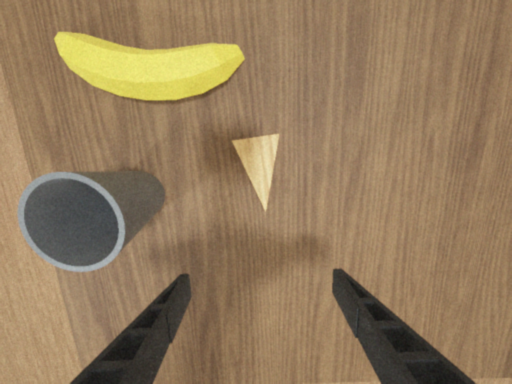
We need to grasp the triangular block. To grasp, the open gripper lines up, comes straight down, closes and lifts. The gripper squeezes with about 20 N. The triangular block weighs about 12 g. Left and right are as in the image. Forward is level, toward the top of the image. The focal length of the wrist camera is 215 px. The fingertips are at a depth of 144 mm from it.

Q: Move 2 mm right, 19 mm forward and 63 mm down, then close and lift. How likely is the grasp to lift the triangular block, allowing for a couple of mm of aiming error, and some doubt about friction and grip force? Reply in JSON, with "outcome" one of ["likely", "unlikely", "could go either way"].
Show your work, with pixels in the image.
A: Open fingertips: (211, 224) and (312, 220)
Their height above the table: 8 mm
Way in: clear.
Between the pads: nothing. They close 4 mm to the side of it.
Answer: {"outcome": "unlikely"}

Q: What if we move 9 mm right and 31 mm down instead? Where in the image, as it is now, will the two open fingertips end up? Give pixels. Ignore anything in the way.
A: (213, 260) and (329, 256)

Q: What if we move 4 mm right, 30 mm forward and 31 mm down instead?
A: (205, 225) and (326, 221)
